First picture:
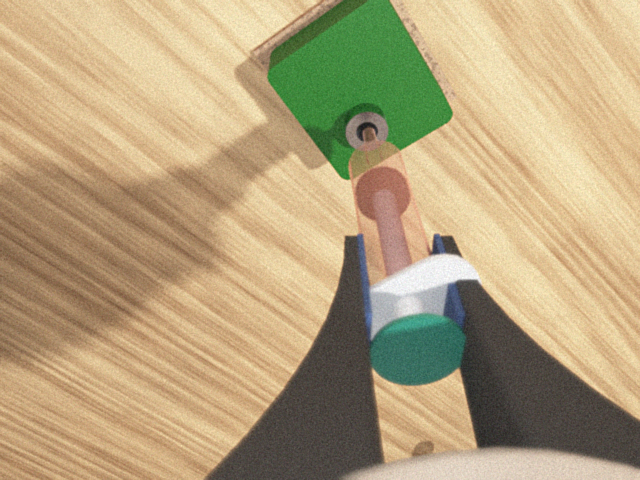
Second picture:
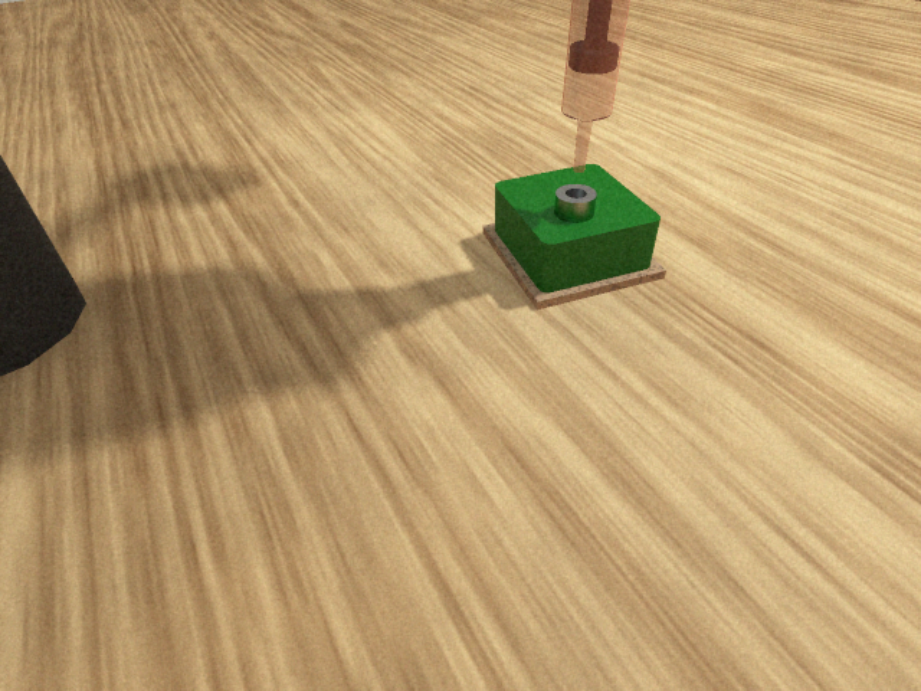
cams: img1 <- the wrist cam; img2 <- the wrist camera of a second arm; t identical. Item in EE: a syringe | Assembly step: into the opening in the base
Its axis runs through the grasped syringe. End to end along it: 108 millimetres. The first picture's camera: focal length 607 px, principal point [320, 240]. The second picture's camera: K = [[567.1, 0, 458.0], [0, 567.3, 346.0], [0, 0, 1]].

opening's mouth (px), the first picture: [366, 132]
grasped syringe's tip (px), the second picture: [578, 170]
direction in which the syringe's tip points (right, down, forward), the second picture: [0.03, 0.71, 0.70]
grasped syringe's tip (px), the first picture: [368, 132]
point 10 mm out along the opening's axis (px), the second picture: [578, 169]
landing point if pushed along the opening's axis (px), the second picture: [576, 189]
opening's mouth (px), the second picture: [576, 193]
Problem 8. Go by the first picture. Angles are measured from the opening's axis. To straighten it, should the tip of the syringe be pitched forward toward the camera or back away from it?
The tip should be pitched back away from the camera.
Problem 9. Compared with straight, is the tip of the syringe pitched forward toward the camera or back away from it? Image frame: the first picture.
The tip is pitched forward toward the camera.
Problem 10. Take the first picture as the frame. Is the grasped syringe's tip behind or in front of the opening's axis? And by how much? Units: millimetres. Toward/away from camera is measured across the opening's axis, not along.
in front, 3.4 mm
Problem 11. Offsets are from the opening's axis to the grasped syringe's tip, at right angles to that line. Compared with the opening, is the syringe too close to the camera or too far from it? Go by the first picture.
Too close
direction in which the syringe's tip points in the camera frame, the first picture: [-0.04, -0.60, 0.80]
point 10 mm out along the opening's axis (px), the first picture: [369, 143]
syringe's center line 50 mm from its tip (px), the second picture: [596, 31]
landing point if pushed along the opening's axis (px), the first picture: [366, 123]
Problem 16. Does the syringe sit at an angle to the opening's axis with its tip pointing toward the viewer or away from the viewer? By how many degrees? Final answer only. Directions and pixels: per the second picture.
away, 2°
